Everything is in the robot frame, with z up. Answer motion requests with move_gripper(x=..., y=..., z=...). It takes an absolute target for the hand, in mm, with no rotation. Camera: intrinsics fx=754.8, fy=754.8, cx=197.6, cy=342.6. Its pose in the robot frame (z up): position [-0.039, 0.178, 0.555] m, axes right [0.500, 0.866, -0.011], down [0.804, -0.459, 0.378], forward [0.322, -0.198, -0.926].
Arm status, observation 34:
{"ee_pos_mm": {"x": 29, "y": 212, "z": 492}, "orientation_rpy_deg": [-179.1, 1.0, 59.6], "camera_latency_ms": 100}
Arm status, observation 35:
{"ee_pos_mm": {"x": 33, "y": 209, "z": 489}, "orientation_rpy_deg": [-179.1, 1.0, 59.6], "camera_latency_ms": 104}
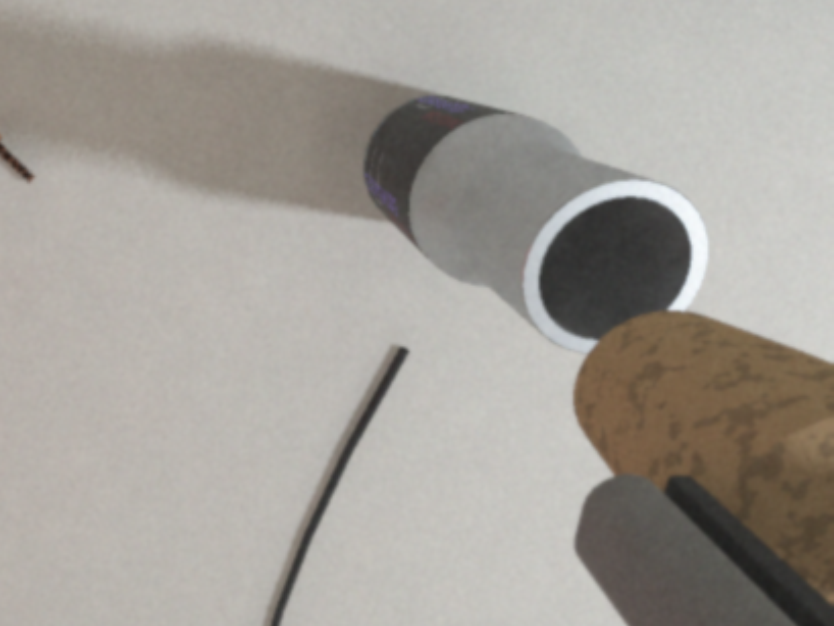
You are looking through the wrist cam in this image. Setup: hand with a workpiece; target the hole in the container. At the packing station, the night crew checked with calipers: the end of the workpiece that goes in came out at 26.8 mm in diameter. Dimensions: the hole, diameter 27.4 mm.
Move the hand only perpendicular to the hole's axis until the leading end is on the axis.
move_gripper(x=30, y=220, z=489)
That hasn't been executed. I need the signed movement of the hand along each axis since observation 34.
{"x": 4, "y": -3, "z": -3}
